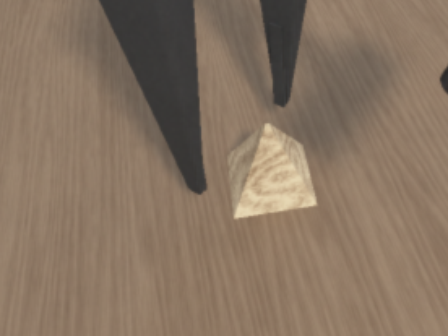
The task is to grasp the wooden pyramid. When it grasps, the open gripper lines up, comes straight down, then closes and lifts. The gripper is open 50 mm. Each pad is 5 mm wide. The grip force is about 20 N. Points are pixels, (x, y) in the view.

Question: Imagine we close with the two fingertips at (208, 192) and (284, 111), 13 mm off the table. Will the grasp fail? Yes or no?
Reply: Yes
